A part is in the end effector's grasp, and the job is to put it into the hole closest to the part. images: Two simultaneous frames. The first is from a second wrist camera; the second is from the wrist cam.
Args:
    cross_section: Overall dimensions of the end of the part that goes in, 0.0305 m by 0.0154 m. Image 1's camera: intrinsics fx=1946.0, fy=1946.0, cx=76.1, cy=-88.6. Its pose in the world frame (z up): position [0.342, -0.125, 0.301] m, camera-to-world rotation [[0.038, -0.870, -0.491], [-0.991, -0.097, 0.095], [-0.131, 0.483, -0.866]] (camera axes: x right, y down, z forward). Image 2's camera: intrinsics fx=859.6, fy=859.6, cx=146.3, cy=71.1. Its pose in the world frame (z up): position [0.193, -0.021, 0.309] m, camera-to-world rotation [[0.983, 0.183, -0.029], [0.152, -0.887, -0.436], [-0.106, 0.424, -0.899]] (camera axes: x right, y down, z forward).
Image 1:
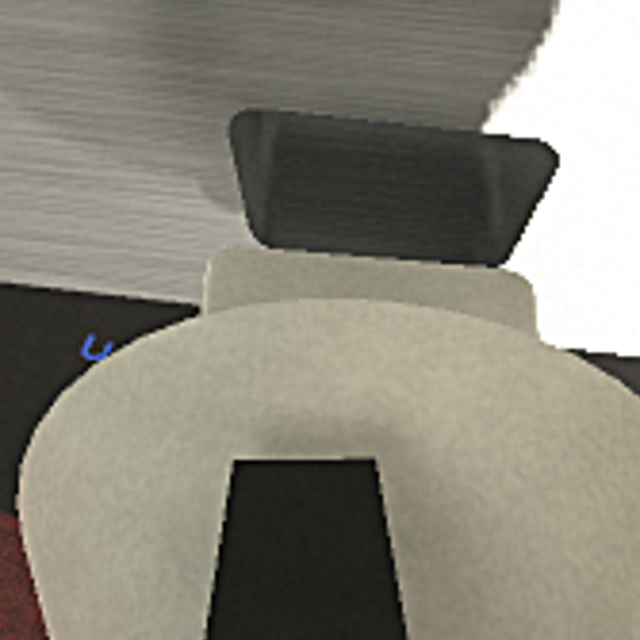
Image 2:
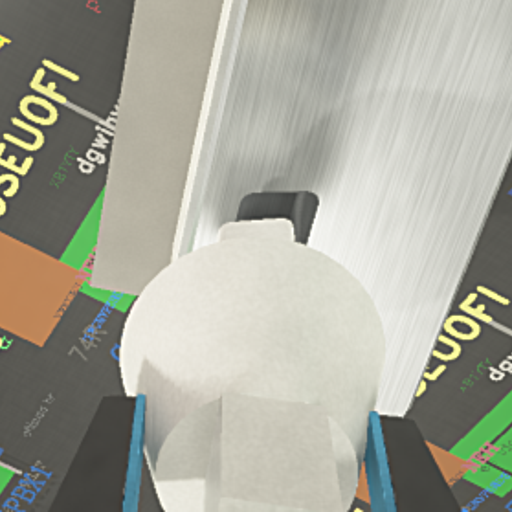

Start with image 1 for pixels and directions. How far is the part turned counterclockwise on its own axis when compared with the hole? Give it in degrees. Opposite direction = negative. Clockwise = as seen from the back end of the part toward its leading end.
+3

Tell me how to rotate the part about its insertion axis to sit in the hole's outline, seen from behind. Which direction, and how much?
Clockwise, 3 degrees

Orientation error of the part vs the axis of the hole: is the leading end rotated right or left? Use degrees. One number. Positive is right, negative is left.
+1

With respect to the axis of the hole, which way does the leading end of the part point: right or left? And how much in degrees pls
1 degree right

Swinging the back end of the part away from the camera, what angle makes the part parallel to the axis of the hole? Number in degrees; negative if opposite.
+2

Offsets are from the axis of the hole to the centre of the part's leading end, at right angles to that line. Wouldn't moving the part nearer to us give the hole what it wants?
Yes

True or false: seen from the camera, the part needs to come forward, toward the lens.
True

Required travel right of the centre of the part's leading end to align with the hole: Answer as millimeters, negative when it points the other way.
+2

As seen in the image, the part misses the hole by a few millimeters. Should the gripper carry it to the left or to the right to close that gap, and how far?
To the right, 2 mm
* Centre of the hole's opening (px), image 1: x=385, y=194
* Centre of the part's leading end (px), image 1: x=365, y=318
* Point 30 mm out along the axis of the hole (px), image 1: x=388, y=404
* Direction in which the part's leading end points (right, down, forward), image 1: [0.14, -0.46, 0.88]
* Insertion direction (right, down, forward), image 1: [0.13, -0.48, 0.87]
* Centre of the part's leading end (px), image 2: x=246, y=269
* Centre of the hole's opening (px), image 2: x=268, y=244
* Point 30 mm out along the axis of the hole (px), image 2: x=271, y=333
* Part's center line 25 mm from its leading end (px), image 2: x=250, y=349
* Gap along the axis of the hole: 13 mm
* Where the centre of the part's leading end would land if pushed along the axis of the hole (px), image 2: x=246, y=234
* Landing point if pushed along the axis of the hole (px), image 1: x=365, y=235

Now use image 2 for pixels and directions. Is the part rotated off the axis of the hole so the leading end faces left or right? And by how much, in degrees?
2 degrees left

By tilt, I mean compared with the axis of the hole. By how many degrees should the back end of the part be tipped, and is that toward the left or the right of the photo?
2°, toward the left.
